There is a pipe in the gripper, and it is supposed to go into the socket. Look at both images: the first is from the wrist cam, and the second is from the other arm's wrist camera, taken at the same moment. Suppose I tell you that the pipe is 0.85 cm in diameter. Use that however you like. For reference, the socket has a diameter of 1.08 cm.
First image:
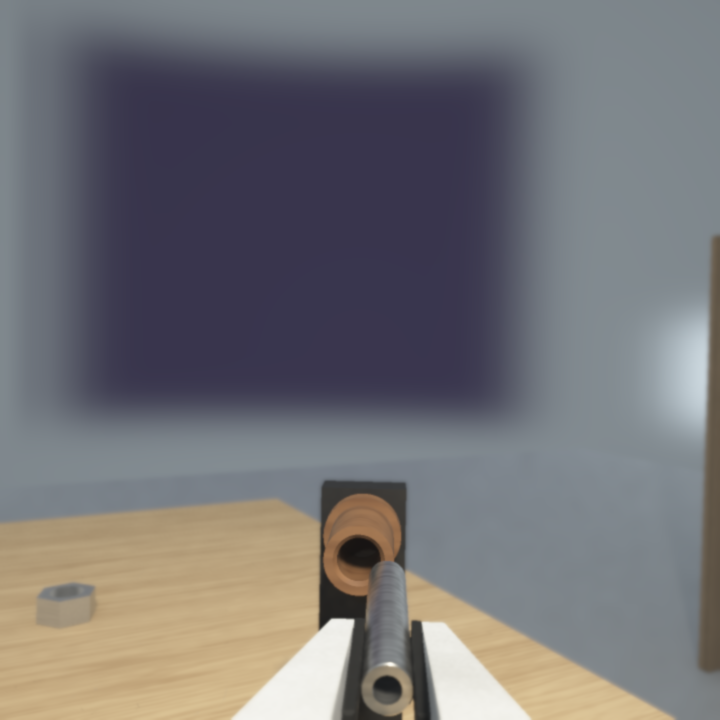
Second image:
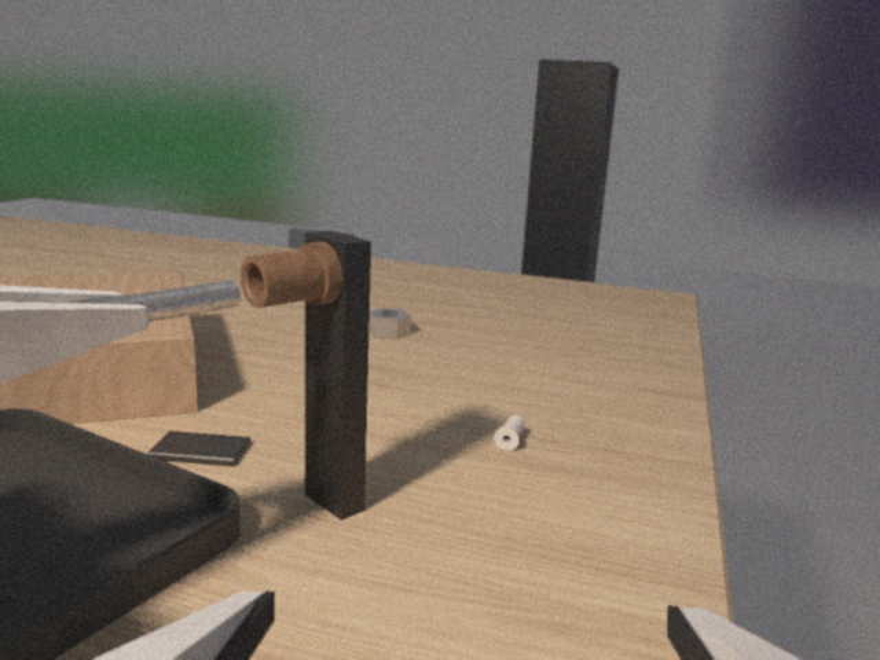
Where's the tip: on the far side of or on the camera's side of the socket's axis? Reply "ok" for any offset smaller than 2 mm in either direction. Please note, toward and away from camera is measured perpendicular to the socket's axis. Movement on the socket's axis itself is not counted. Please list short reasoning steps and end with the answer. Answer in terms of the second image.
The second image: tip at [233, 293], socket at [253, 282]
The first image: tip at [387, 579], socket at [358, 560]
Let g be the gap along the axis, d the offset away from the second image's camera, and s the offset downward in the second image
s ≈ 2.7 mm
In the second image it looks 6.4 mm out along the axis: 0.88 g + 0.48 d = 6.4
In the first image it looks 7.0 mm across the axis (right is positive): -0.92 d + 0.4 s = 7.0
Solving: g = 10.8 mm, d = -6.4 mm
Final answer: camera's side
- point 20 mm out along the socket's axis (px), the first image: [354, 588]
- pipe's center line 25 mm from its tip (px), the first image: [387, 622]
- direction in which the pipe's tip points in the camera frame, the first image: [0.04, -0.03, 1.00]
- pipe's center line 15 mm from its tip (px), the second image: [187, 301]
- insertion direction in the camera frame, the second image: [0.73, -0.17, 0.67]
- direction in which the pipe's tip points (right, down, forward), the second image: [0.72, -0.17, 0.67]
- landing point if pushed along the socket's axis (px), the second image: [265, 289]
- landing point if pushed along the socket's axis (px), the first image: [387, 564]
